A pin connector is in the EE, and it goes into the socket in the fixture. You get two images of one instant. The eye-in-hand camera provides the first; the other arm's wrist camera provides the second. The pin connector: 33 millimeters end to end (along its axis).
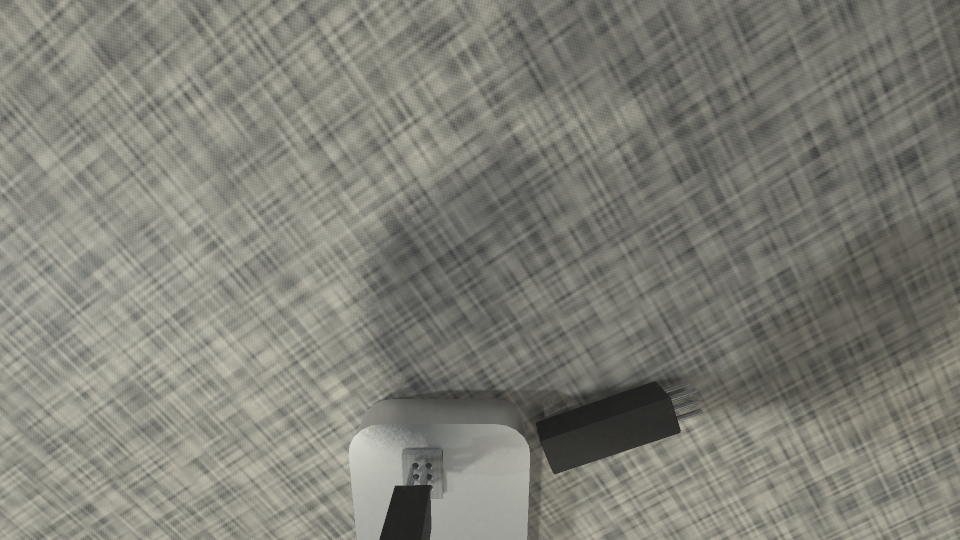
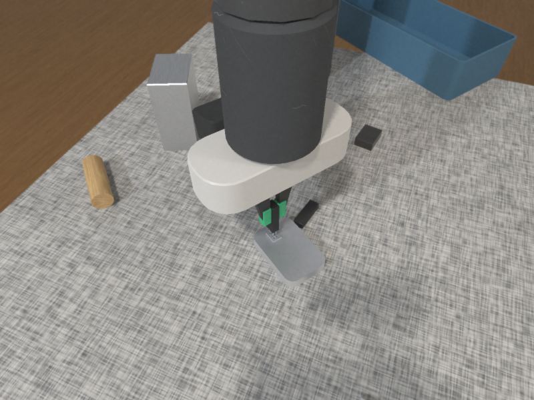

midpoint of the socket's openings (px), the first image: (422, 477)
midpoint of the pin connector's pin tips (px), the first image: (418, 481)
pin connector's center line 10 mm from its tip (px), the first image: (409, 528)
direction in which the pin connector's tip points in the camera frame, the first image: [-0.01, -0.18, 0.98]
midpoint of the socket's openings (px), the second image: (273, 234)
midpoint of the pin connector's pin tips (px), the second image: (272, 232)
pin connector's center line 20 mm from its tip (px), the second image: (272, 215)
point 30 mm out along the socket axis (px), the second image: (274, 210)
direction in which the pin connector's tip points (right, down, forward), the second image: [0.02, 0.68, 0.73]
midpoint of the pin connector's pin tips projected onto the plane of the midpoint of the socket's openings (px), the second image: (272, 234)
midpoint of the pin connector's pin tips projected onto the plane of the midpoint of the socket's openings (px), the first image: (420, 473)

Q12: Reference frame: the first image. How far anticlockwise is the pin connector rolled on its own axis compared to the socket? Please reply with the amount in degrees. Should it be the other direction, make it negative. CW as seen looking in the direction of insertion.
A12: 0

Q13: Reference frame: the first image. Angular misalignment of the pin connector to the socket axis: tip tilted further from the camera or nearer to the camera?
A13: further

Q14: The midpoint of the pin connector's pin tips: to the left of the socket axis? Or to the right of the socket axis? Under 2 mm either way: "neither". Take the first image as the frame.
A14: neither

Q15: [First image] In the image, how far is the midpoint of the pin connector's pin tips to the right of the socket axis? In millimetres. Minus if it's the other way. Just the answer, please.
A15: -1

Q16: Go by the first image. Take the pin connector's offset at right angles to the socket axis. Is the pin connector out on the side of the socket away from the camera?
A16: No

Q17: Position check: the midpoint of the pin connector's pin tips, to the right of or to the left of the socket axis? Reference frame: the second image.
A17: left

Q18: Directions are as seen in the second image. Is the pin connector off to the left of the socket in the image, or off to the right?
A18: It's off to the left.
